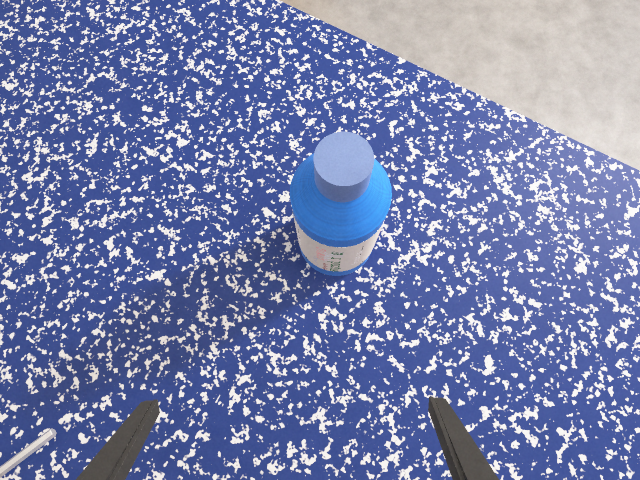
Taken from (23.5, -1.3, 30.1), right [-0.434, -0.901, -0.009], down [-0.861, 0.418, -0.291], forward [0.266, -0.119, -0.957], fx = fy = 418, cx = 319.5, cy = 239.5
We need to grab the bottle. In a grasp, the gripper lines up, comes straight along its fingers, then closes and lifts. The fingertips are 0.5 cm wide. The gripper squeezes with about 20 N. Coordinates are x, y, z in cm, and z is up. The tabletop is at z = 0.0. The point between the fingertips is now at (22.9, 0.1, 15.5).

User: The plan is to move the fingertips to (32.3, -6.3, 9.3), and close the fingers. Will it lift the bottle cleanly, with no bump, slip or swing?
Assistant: Yes.
